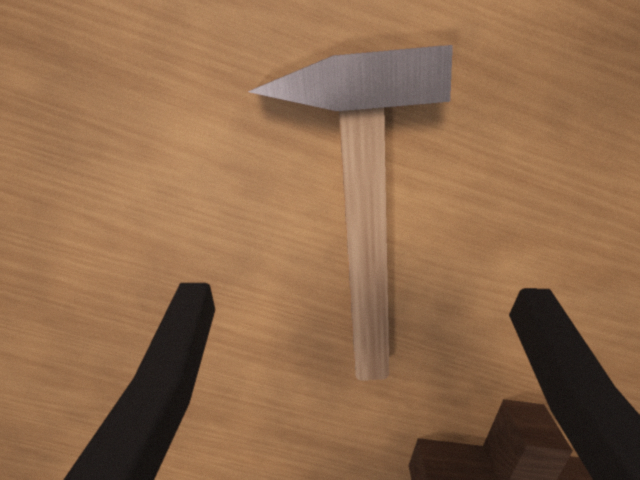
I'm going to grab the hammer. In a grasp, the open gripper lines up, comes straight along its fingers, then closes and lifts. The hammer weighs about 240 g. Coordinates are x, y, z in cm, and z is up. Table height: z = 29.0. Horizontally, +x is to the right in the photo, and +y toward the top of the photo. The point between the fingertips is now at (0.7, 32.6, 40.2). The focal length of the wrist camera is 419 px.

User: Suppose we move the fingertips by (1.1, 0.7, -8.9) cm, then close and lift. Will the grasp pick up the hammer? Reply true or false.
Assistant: false

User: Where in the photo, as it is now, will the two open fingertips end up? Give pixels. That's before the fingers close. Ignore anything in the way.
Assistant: (287, 171) and (456, 174)

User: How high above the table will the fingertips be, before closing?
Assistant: 2.4 cm

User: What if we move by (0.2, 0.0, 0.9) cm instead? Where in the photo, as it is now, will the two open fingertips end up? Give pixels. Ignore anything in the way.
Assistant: (212, 320) and (540, 326)

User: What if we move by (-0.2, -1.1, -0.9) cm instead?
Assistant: (218, 312) and (484, 317)
